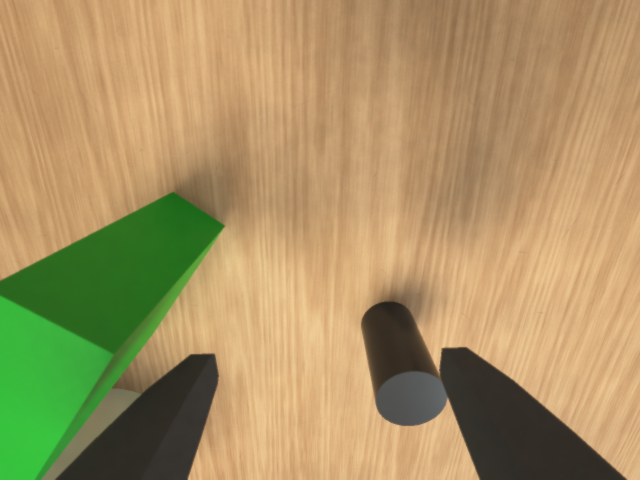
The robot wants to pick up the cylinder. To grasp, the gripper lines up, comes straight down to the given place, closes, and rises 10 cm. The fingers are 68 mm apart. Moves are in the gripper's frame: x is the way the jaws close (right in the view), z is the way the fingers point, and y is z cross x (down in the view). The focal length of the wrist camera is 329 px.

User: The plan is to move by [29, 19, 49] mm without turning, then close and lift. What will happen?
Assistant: It's held firmly, and lifts cleanly.
